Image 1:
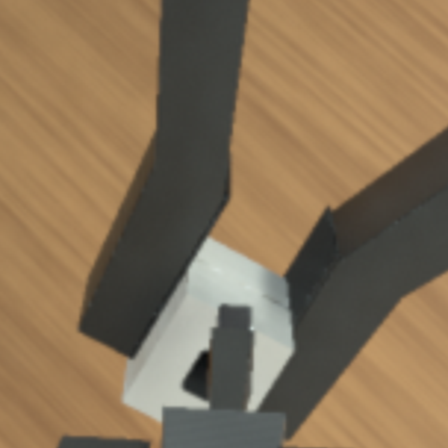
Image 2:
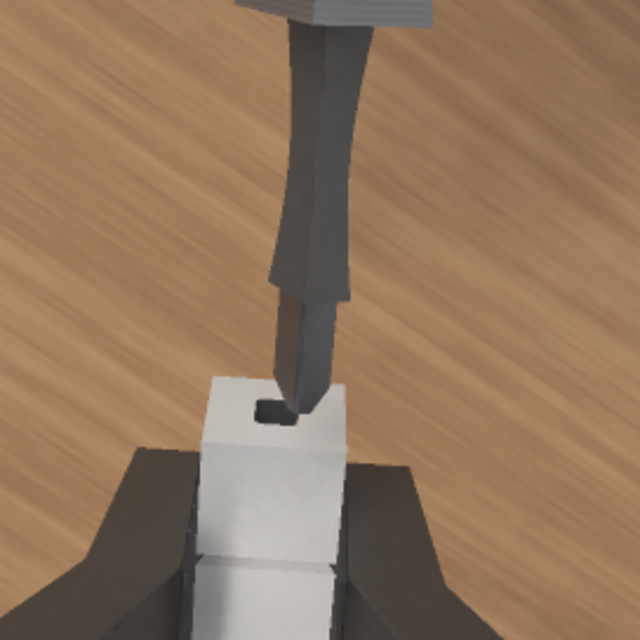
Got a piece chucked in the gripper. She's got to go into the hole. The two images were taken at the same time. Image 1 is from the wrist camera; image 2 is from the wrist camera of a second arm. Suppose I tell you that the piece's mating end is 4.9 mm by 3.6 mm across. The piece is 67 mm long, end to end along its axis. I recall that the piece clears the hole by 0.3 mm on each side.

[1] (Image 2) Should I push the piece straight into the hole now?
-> Not yet. Tilt the piece's rear end 5 degrees to the near side, pivoting on its leading end. Roll it 27 degrees clockwise, as seen from its rear end. Move the piece 2.1 mm left and 9.5 mm to the far side. Then push it straight in.
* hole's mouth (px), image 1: (207, 376)
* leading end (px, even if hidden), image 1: (235, 314)
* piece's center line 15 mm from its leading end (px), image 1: (229, 380)
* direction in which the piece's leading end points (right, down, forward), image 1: [0.05, -0.44, 0.90]
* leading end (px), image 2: (299, 410)
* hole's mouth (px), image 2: (276, 412)
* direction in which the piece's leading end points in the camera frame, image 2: [-0.07, 0.95, 0.32]
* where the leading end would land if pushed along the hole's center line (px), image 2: (295, 459)
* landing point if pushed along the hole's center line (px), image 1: (234, 298)
